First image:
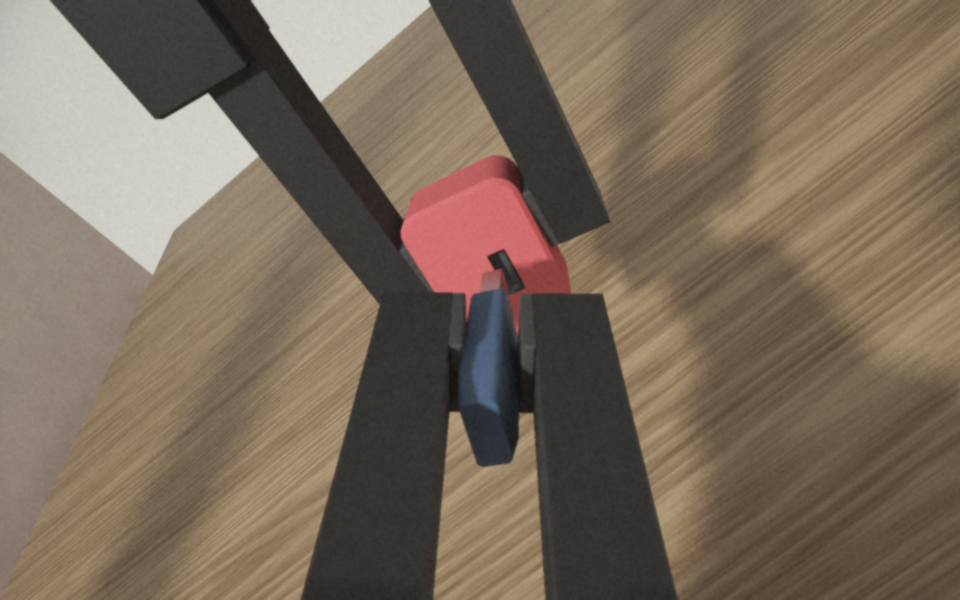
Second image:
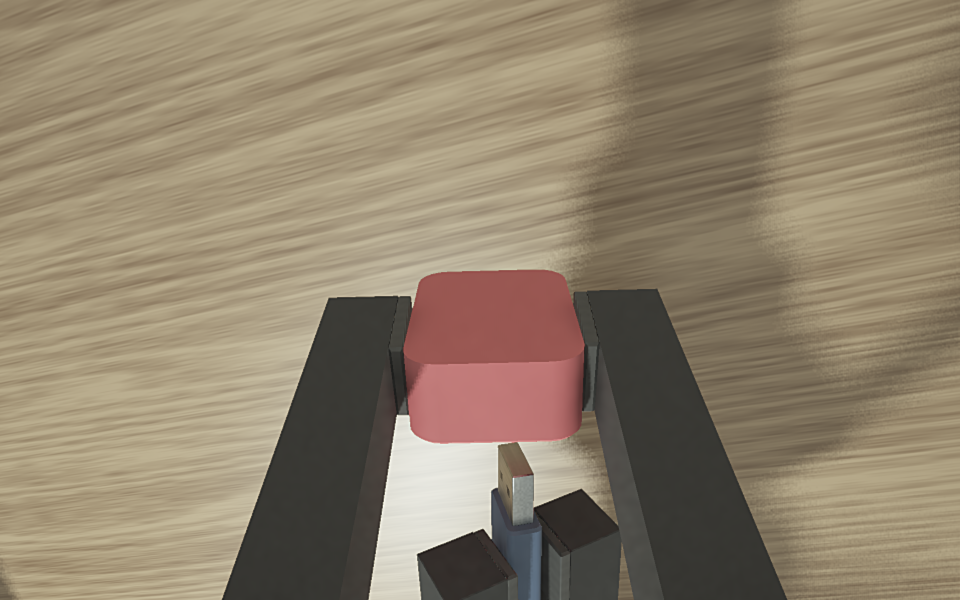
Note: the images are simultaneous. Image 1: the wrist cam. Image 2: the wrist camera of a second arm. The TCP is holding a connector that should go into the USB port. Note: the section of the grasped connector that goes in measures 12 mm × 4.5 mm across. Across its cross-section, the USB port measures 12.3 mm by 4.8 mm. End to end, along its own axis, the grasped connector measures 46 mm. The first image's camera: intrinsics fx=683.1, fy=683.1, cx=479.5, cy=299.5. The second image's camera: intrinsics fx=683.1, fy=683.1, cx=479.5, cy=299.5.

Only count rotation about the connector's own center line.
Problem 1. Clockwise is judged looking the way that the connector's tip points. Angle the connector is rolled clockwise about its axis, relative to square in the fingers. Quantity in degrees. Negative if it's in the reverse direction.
-14
